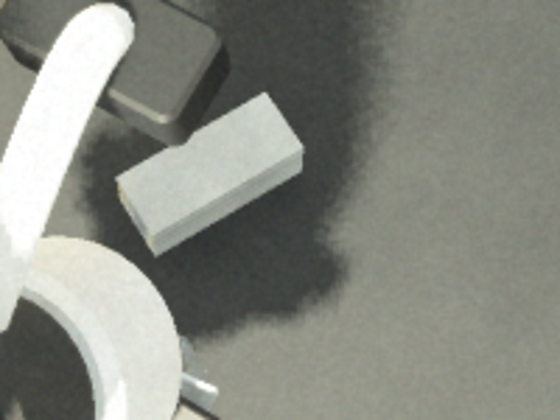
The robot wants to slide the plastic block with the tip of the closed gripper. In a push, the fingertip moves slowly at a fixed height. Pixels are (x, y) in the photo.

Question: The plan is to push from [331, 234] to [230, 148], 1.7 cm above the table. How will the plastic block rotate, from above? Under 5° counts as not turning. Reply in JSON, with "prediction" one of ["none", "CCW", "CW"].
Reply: {"prediction": "CCW"}
